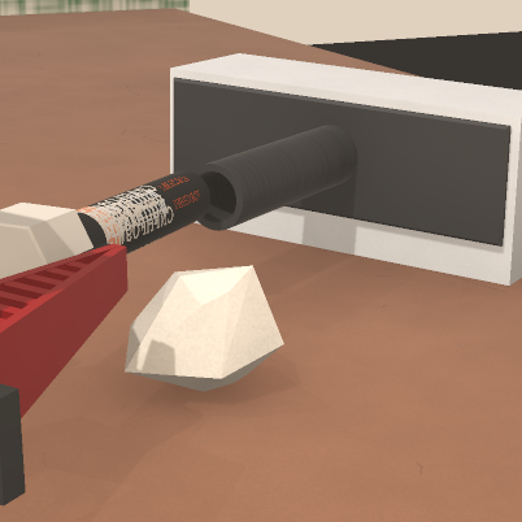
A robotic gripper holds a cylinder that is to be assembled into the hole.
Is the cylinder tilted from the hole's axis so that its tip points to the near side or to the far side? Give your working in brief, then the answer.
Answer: Tip at [186, 196]
50 mm back along its center line: [97, 234]
If it were straight, that would be at [61, 240]
The difference has a component of 32.8 px to the near side
At about 3.21 px/mm, that's 32.8 / 3.21 = 10.2 mm
Its tail end leans asin(10.2 / 50) = 12° that way, so its tip points to the far side
Answer: Far side
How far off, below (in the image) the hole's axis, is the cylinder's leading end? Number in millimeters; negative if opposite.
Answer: -2.7
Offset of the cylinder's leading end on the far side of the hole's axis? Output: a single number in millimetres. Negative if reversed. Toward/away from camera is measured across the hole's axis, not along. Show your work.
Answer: Tip at [186, 196], hole at [214, 197]
Gap along the axis ≈ 7.2 mm
Pushed straight in, it lands at [201, 191]
Its miss has a component of 9.4 px to the far side
Scale that way ≈ 2.97 px/mm
Offset = 9.4 / 2.97 = 3.2 mm
Answer: 3.2
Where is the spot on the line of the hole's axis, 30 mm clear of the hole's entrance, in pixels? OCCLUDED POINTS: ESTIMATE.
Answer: [145, 222]
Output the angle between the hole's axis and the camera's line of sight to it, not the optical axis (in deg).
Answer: 37 degrees
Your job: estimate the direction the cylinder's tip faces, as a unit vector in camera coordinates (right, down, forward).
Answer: [0.29, -0.20, 0.94]
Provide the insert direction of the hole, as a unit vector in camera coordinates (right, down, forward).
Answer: [0.47, -0.23, 0.85]
